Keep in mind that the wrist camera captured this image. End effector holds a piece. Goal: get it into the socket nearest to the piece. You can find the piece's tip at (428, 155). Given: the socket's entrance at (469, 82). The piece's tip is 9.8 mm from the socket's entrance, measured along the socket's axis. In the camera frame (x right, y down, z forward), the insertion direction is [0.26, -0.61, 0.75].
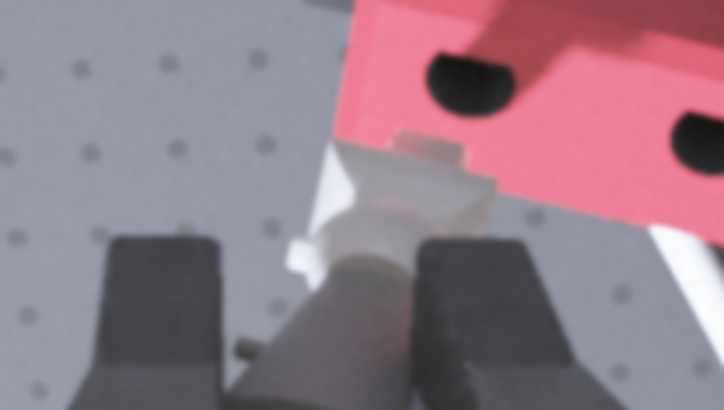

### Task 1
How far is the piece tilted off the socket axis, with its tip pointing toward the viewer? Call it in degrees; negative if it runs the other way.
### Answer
-22
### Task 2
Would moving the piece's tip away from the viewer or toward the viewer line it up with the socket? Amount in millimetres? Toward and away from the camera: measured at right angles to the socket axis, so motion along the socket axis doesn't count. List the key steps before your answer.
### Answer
Tip at (428, 155), socket at (469, 82)
Gap along the axis ≈ 9.8 mm
Pushed straight in, it lands at (442, 98)
Its miss has a component of 22.0 px away from the viewer
Scale that way ≈ 8.05 px/mm
Offset = 22.0 / 8.05 = 2.7 mm
Answer: toward, 2.7 mm
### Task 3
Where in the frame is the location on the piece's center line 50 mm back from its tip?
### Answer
(350, 339)
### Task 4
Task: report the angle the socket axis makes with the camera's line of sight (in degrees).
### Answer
35 degrees
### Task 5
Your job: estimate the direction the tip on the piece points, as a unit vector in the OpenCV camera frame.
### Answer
[0.25, -0.28, 0.93]
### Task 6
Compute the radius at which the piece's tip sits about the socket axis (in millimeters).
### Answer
3.6 mm
